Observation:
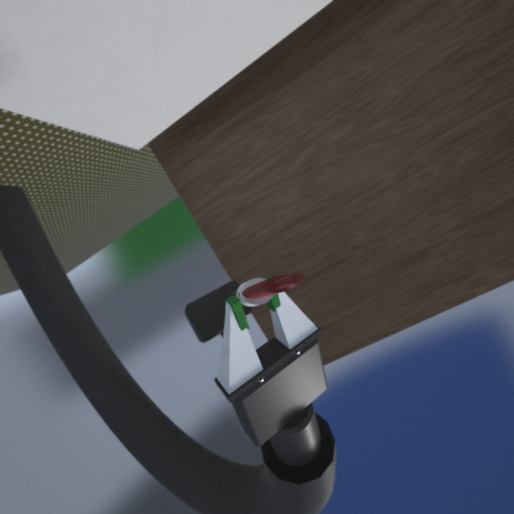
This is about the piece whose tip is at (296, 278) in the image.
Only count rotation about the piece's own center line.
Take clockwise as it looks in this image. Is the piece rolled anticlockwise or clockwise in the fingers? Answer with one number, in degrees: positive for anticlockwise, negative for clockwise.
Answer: -18
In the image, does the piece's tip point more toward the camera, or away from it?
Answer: Toward
